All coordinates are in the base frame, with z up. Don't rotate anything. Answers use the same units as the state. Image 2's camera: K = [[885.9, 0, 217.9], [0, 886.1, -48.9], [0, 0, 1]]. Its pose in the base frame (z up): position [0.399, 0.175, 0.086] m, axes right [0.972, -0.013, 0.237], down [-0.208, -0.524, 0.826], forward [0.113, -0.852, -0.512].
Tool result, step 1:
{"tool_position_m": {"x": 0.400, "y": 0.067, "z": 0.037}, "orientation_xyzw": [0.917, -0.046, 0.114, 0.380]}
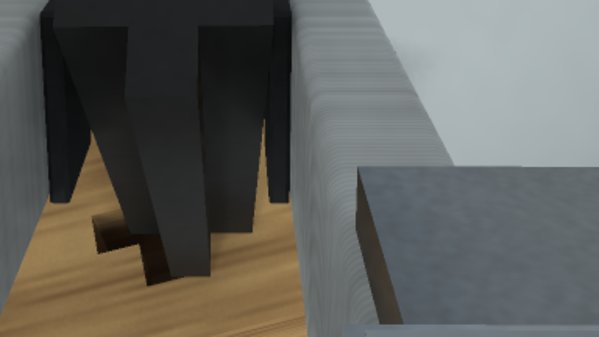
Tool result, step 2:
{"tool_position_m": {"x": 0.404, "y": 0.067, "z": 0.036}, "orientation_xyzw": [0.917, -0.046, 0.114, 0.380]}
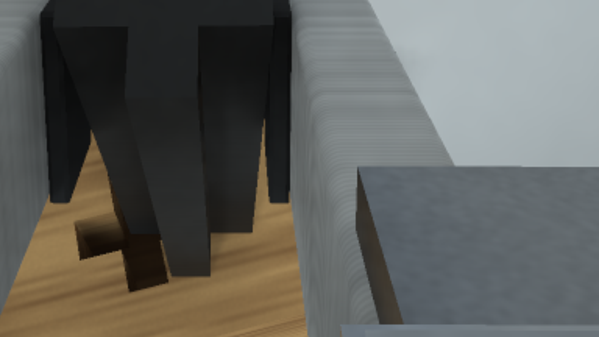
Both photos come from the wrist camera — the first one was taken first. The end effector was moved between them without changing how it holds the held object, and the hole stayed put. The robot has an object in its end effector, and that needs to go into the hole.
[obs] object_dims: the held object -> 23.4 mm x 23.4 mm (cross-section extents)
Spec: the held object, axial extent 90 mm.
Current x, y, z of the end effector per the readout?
{"x": 0.404, "y": 0.067, "z": 0.036}
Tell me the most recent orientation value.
[0.917, -0.046, 0.114, 0.380]
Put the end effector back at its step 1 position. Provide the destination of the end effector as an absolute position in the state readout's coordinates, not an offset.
{"x": 0.400, "y": 0.067, "z": 0.037}
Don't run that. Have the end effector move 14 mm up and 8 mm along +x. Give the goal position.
{"x": 0.412, "y": 0.067, "z": 0.050}
